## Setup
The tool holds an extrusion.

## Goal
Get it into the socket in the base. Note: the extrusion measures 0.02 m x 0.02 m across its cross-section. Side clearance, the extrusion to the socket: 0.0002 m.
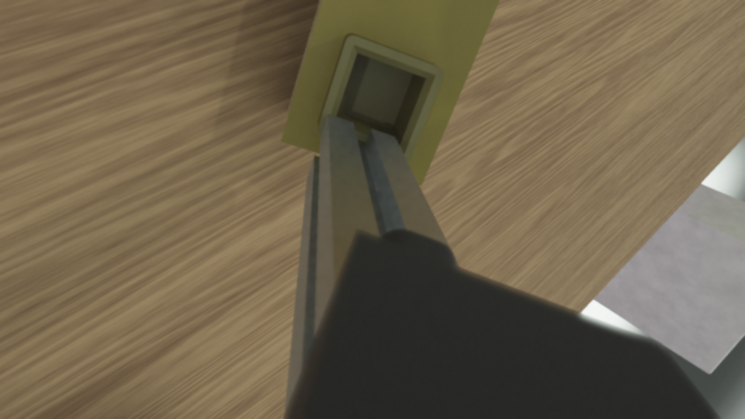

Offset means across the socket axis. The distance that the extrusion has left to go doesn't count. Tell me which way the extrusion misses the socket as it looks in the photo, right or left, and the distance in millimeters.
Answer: Left, 12.6 millimeters

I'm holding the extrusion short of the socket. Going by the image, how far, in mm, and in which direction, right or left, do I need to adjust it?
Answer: 12.6 mm, right

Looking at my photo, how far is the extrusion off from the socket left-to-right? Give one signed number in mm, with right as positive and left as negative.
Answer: -12.6 mm

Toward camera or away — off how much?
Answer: 12.7 mm away from the camera.

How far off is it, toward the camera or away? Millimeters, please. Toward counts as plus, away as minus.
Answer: -12.7 mm
